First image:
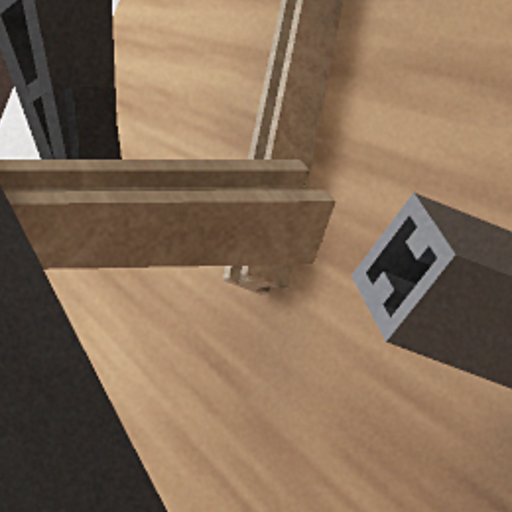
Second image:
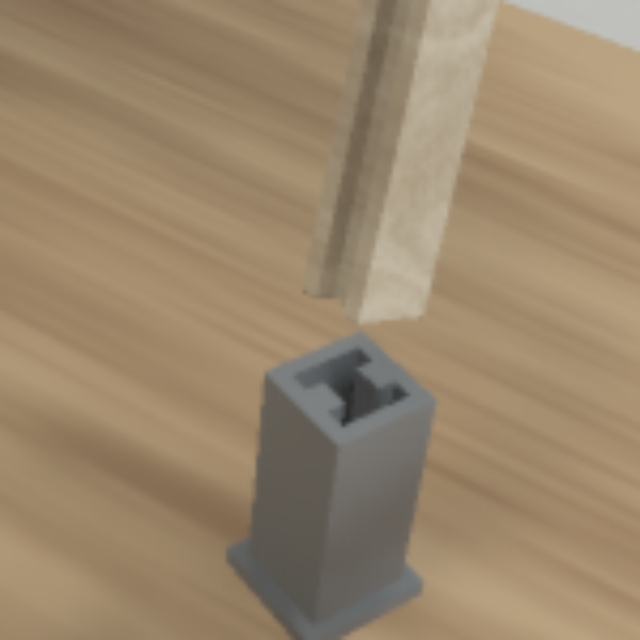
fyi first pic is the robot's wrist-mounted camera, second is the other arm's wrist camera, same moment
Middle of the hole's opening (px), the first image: (400, 265)
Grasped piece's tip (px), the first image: (308, 211)
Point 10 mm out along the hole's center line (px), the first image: (329, 238)
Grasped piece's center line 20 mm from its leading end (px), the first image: (154, 212)
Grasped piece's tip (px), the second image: (361, 305)
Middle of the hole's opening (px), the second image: (350, 385)
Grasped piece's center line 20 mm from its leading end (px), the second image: (403, 119)
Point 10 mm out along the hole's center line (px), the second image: (360, 317)
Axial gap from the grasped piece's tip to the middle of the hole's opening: 13.4 mm
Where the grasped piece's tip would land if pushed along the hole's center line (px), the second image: (348, 399)
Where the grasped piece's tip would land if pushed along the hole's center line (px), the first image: (403, 248)

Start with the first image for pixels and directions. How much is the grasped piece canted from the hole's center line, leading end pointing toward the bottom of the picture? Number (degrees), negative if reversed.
-20

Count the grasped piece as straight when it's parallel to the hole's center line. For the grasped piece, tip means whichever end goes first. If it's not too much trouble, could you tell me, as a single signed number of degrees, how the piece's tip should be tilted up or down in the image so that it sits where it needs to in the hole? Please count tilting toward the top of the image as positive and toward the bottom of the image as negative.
-20°

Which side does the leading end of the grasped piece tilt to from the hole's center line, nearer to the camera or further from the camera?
Further

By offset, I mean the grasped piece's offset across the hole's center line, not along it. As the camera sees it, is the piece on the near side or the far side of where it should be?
the far side

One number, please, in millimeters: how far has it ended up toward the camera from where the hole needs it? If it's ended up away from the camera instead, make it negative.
-0.9 mm

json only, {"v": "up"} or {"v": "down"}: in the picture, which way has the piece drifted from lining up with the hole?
{"v": "up"}

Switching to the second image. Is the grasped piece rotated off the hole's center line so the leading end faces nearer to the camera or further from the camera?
Nearer
